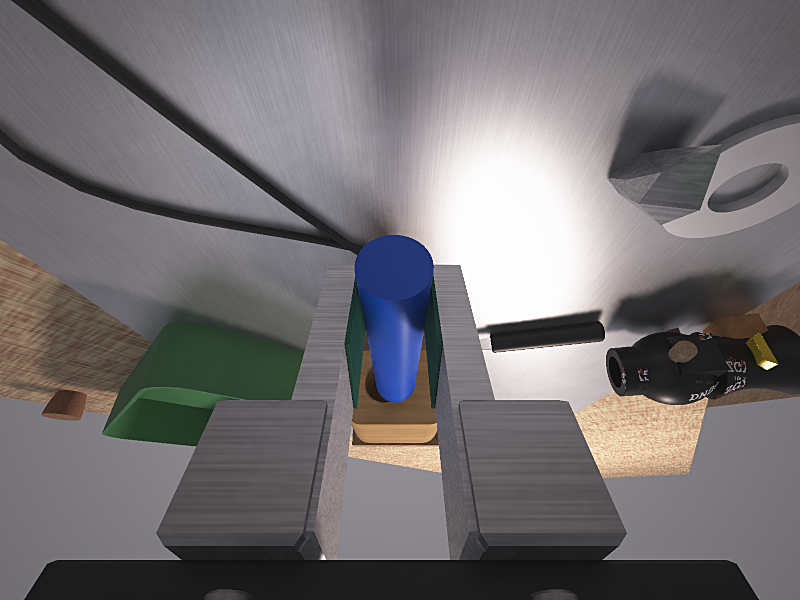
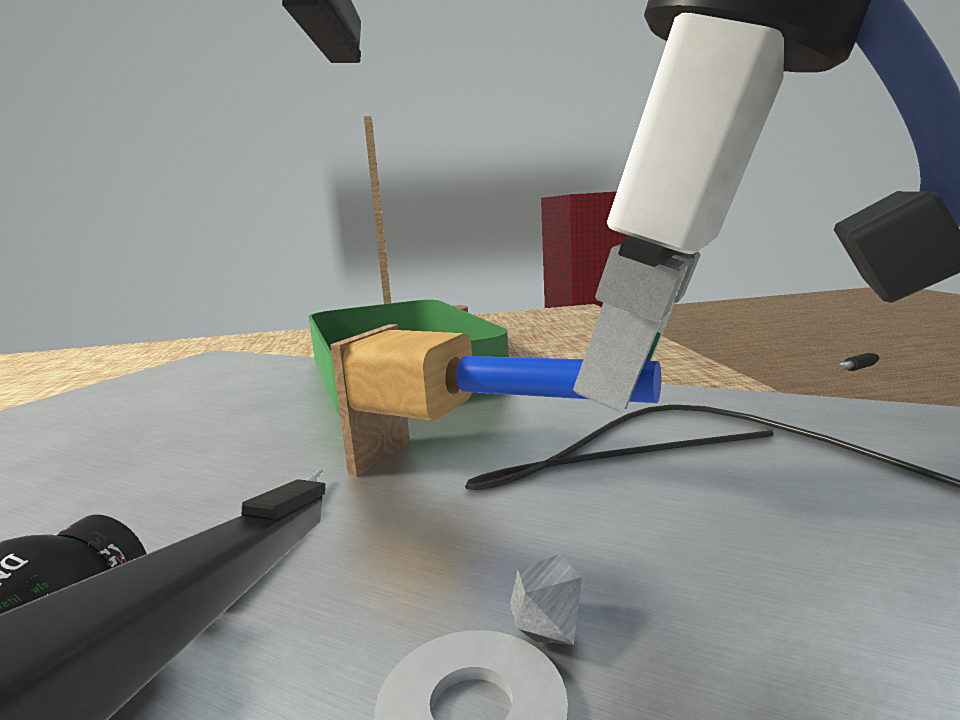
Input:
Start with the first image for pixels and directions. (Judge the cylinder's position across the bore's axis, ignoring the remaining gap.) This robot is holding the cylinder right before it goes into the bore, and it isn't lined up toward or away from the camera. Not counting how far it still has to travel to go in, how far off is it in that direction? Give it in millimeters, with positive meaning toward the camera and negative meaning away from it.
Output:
+3.4 mm
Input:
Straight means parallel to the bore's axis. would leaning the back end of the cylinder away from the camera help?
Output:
yes
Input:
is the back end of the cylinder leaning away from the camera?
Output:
no
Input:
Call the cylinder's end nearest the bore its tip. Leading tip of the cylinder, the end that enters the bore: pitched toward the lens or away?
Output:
Away
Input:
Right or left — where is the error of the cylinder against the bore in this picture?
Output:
Right
